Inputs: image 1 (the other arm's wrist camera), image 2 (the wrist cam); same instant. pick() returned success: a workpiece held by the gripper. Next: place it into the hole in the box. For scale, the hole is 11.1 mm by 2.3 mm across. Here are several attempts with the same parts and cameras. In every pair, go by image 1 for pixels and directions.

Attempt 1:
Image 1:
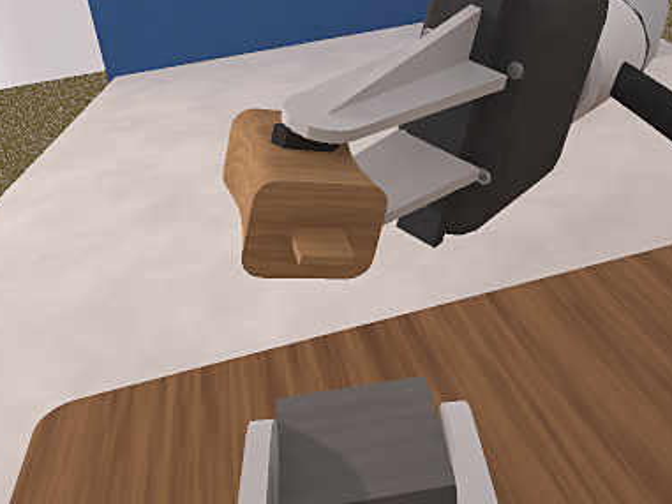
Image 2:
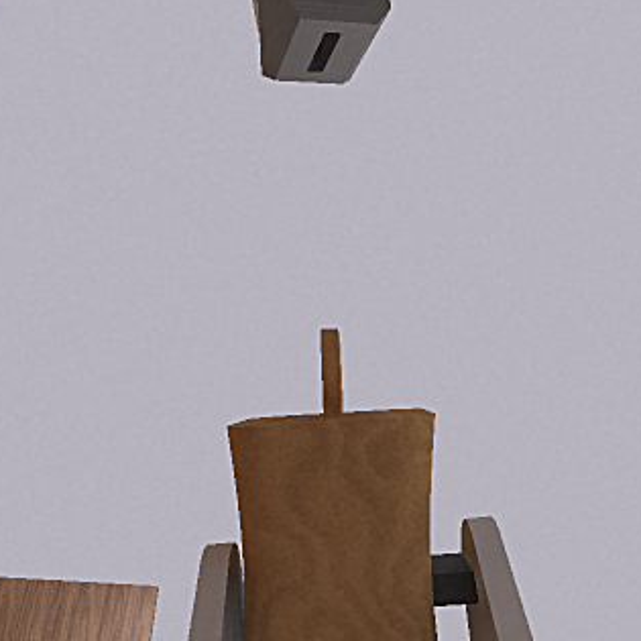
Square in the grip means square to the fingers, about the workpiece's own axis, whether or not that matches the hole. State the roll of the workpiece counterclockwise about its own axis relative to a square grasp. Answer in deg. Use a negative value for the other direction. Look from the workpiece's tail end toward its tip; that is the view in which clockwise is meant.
1.3
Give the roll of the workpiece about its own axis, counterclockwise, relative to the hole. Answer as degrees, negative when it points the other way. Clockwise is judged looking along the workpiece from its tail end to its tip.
16.3
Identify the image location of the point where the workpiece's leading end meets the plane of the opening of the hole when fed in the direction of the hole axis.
(354, 422)
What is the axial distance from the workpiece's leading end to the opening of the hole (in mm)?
37.4 mm

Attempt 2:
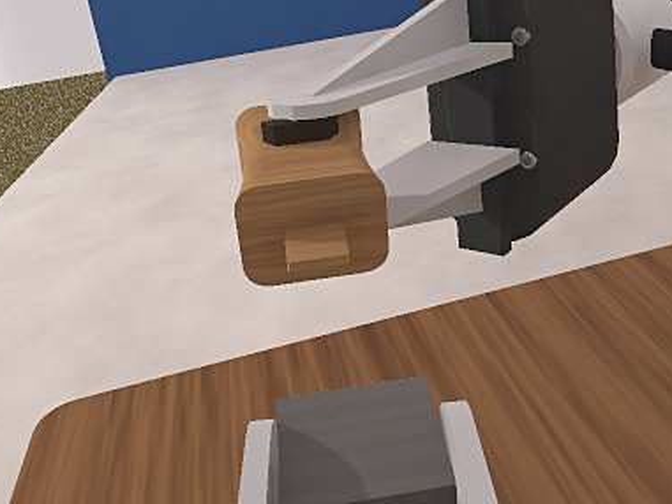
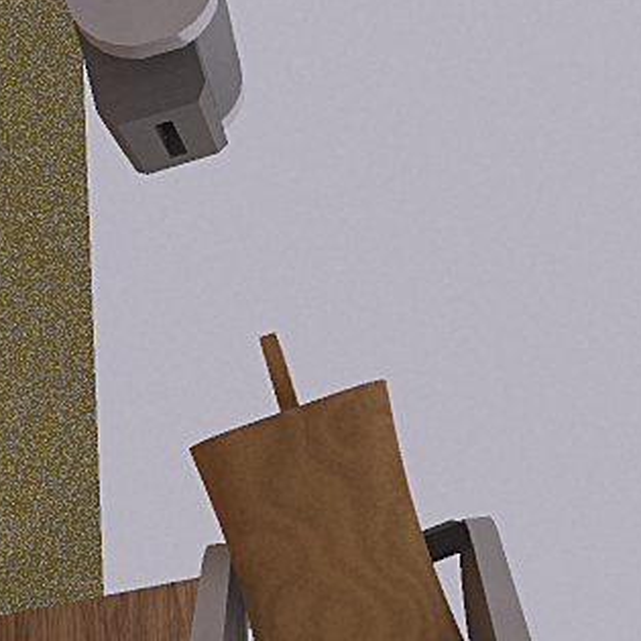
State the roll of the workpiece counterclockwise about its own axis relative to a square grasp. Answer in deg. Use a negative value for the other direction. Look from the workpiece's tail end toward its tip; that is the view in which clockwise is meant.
-0.1
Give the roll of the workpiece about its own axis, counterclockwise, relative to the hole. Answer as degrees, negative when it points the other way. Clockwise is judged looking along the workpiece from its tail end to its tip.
-0.5
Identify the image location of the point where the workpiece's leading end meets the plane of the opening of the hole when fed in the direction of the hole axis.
(338, 390)
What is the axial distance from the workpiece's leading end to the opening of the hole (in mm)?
28.5 mm

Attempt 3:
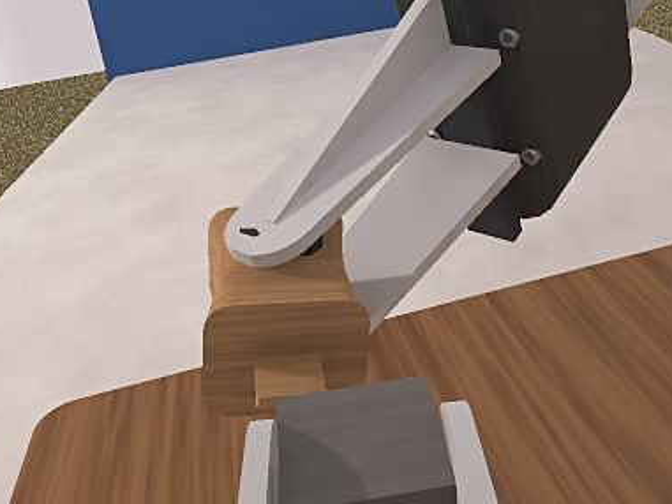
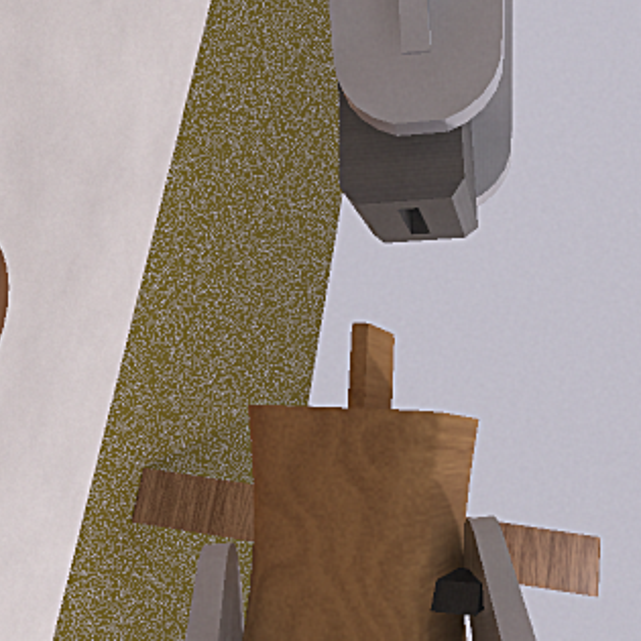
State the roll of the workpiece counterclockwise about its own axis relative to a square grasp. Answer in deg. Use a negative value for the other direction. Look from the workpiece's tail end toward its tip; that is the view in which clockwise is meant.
19.5
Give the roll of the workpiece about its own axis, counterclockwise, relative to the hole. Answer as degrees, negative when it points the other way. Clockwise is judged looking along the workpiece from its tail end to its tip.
7.3
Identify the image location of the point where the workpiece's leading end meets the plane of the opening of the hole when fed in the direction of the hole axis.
(295, 457)
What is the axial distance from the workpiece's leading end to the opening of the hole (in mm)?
10.4 mm
